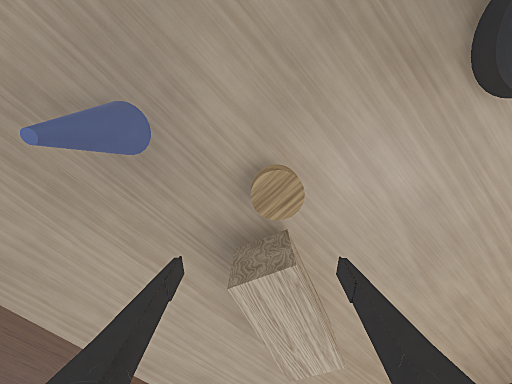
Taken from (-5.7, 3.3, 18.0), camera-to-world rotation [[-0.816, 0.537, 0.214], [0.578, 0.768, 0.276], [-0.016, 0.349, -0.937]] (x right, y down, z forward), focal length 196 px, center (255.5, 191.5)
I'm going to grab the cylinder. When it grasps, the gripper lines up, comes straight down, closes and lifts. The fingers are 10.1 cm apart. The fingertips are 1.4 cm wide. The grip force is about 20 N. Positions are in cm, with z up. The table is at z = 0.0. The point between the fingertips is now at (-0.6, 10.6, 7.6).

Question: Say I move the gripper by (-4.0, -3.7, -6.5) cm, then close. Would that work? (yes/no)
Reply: no
